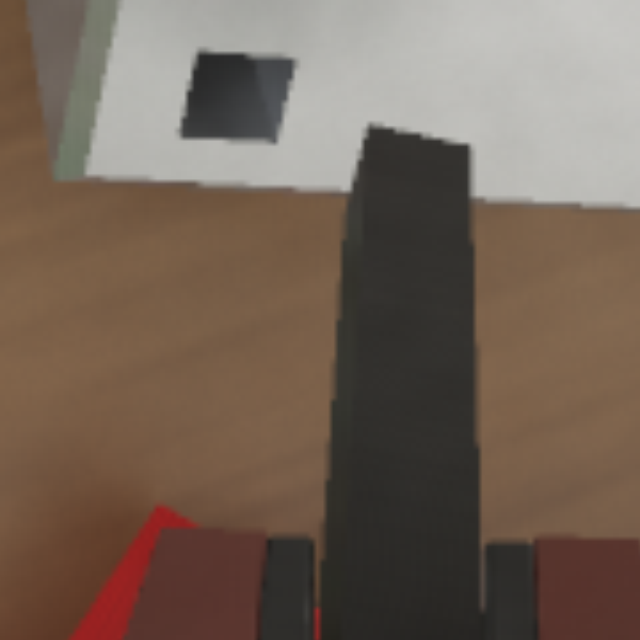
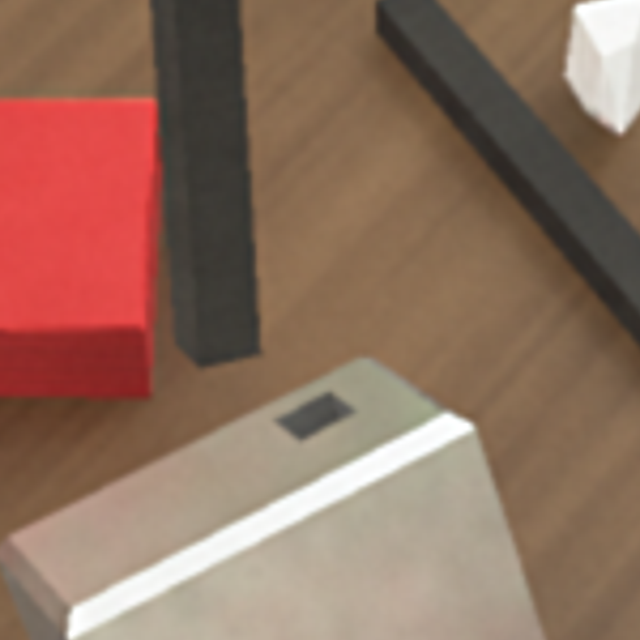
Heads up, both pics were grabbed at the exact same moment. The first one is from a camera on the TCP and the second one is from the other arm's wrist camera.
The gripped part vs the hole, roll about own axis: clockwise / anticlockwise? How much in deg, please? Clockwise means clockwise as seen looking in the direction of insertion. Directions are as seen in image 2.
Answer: 1° clockwise
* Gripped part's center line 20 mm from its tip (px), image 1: (403, 345)
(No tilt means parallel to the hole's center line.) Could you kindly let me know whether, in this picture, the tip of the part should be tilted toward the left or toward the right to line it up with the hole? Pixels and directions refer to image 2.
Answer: The tip should be tilted toward the right.
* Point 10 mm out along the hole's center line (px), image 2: (287, 337)
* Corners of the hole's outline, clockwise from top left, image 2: (272, 420), (329, 391), (358, 411), (300, 441)
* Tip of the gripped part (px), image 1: (407, 180)
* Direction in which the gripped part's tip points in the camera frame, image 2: [0.07, 0.94, 0.34]
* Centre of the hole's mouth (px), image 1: (237, 97)
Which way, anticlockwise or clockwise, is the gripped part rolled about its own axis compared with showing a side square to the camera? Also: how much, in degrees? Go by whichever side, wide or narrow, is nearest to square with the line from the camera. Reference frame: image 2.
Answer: Hard to tell from this view: probably between 4° clockwise and 26° anticlockwise. A closer look or another angle would help.
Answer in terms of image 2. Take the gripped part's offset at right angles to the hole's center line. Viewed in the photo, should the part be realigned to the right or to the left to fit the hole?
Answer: Right
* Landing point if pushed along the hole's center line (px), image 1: (365, 62)
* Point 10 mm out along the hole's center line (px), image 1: (259, 181)
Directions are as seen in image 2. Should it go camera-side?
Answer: No.
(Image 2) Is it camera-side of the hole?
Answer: Yes.
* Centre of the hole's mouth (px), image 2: (315, 416)
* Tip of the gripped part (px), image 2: (217, 349)
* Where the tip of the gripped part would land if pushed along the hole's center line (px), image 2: (259, 462)
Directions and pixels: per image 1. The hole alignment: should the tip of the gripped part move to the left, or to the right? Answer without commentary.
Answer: Left
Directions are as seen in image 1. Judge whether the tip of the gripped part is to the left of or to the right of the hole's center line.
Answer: Right
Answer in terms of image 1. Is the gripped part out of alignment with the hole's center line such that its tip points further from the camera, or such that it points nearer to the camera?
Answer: Further
